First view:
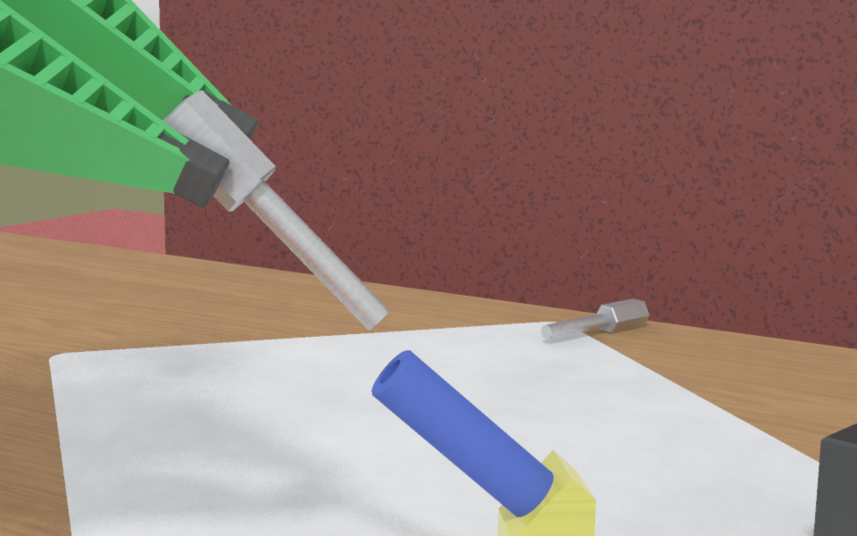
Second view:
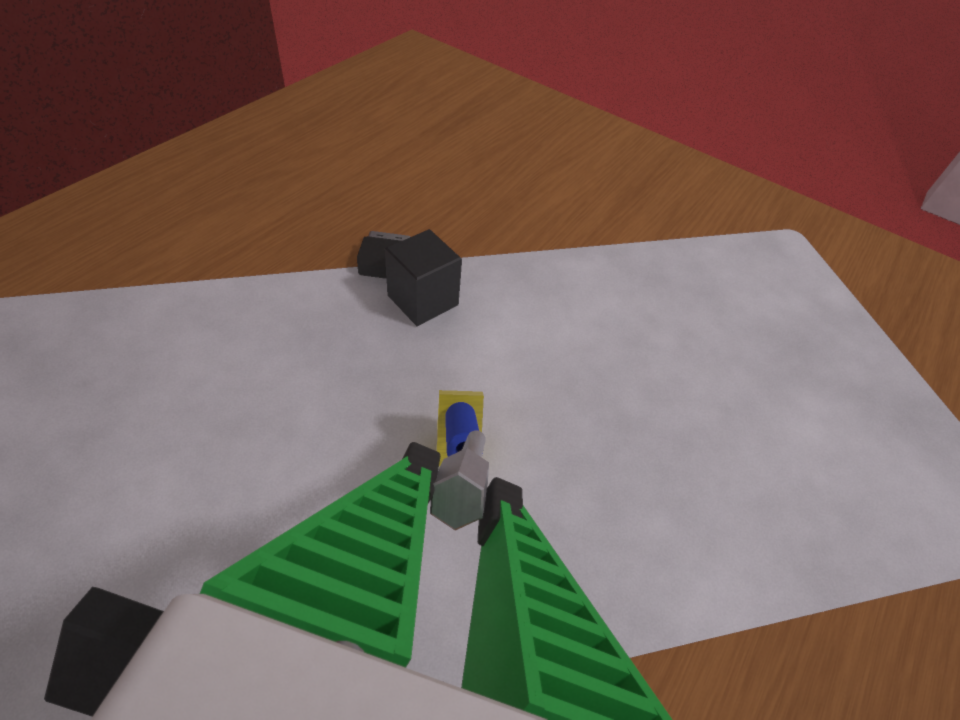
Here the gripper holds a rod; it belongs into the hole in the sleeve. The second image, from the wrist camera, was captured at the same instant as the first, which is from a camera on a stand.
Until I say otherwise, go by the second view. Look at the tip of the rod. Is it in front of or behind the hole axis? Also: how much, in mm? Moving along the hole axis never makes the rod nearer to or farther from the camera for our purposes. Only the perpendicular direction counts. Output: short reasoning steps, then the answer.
The second view: tip at [476, 439], hole at [464, 450]
The first view: tip at [379, 320], hole at [389, 371]
Let g be the gap along the axis, d the offset away from the second view's camera, and s the offset to the right in the second view
s ≈ 4.1 mm
In the second view it looks -2.9 mm out along the axis: 0.33 g + 0.94 d - 0.03 s = -2.9
In the first view it looks 8.2 mm out along the axis: 0.97 g - 0.01 d - 0.24 s = 8.2
Solving: g = 9.4 mm, d = -6.3 mm
Answer: 6.3 mm in front
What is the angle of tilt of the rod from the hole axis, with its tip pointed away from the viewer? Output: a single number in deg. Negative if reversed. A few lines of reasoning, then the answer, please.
Tip at [476, 439]
50 mm back along its center line: [459, 491]
If it were straight, that would be at [490, 508]
The difference has a component of 21.1 px toward the viewer
At about 4.23 px/mm, that's 21.1 / 4.23 = 5.0 mm
Its rear end leans asin(5.0 / 50) = 6° that way, so its tip points away from the viewer
Answer: +6
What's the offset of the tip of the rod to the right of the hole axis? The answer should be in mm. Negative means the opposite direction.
+4.1
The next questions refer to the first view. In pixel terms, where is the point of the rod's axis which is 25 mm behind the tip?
[291, 229]
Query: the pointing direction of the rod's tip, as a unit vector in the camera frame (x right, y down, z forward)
[0.69, 0.72, 0.08]
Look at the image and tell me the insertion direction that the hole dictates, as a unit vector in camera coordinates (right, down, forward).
[0.73, 0.65, 0.22]
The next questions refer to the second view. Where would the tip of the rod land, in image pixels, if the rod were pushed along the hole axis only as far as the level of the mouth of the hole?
[474, 430]
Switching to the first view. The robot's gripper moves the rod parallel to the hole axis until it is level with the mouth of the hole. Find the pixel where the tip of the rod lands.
[413, 350]
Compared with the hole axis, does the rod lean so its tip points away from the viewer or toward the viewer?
Toward
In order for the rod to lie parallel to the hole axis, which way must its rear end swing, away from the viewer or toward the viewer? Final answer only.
Toward
